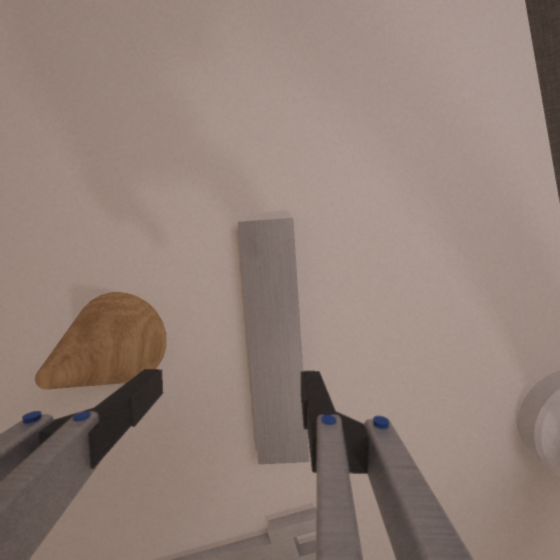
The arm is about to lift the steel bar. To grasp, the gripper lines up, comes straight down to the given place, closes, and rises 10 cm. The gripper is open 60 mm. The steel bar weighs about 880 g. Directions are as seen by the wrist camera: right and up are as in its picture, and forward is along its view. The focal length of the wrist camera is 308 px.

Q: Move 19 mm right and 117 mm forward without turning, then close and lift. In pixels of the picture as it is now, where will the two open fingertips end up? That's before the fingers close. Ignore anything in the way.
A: (240, 334) and (314, 335)

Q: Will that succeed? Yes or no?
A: Yes
